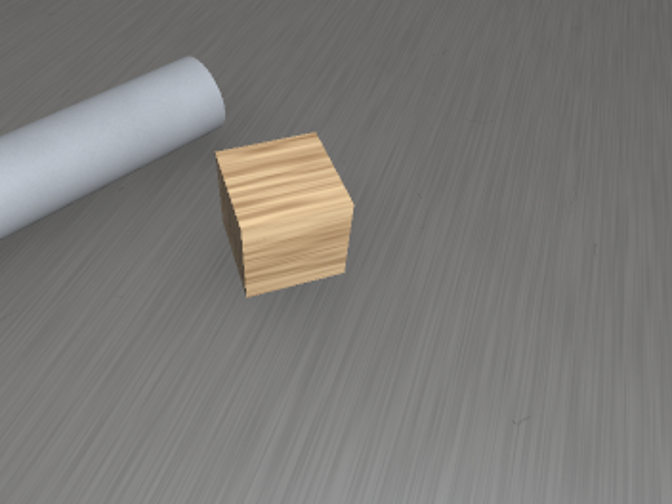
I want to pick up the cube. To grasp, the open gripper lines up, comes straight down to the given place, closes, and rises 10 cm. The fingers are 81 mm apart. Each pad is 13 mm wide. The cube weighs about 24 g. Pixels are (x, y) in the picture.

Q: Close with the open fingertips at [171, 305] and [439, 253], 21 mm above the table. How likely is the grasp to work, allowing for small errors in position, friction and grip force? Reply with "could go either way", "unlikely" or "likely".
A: unlikely
